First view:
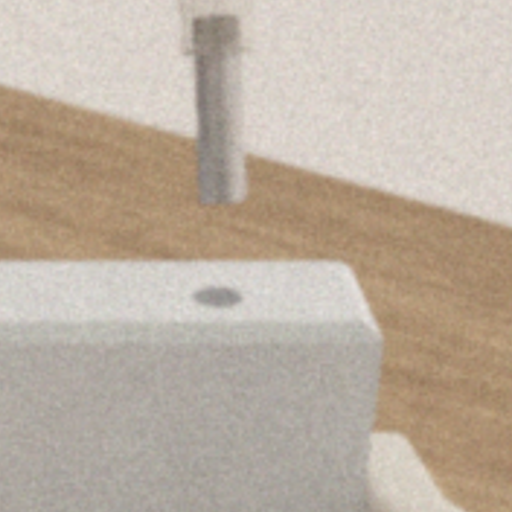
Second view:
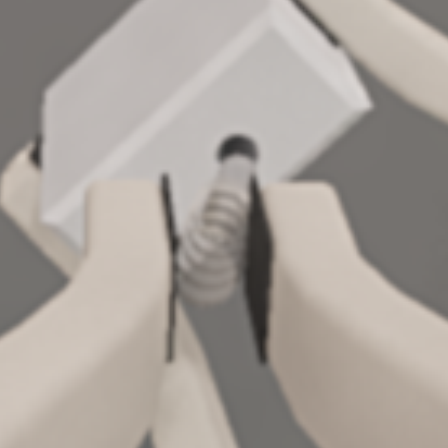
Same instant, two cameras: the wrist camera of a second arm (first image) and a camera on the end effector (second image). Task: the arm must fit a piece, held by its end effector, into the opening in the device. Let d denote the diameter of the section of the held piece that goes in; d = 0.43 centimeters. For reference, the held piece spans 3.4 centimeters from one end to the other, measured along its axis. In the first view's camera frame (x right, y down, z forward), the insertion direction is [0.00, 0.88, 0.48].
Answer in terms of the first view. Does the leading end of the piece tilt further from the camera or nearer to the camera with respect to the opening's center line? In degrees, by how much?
10° nearer
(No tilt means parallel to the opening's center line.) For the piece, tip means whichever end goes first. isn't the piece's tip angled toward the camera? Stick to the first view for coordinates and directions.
yes
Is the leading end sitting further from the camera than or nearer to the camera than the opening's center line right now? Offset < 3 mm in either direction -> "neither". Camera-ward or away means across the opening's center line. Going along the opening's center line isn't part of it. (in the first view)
neither
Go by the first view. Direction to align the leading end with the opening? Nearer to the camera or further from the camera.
nearer
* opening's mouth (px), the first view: (216, 296)
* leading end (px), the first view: (222, 199)
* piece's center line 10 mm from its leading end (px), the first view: (218, 89)
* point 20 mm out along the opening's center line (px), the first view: (229, 88)
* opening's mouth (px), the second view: (237, 154)
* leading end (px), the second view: (238, 174)
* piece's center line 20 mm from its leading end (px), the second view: (218, 228)
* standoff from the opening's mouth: 9.2 mm
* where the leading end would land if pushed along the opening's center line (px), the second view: (230, 146)
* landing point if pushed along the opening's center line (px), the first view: (216, 291)
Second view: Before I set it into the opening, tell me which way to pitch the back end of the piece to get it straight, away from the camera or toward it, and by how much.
Away from the camera by 7°
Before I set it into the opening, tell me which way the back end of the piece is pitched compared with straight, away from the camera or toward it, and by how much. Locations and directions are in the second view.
Toward the camera by 7°
